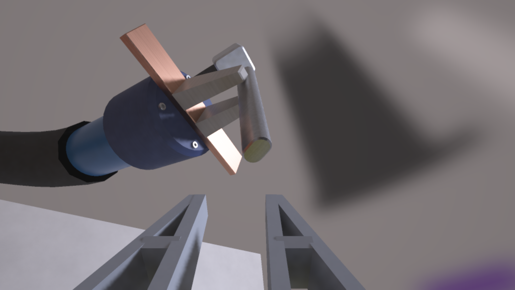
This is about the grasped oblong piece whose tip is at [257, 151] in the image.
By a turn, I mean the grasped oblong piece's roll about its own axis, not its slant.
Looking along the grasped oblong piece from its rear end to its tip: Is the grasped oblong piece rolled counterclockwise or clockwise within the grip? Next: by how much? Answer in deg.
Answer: 24.5° clockwise
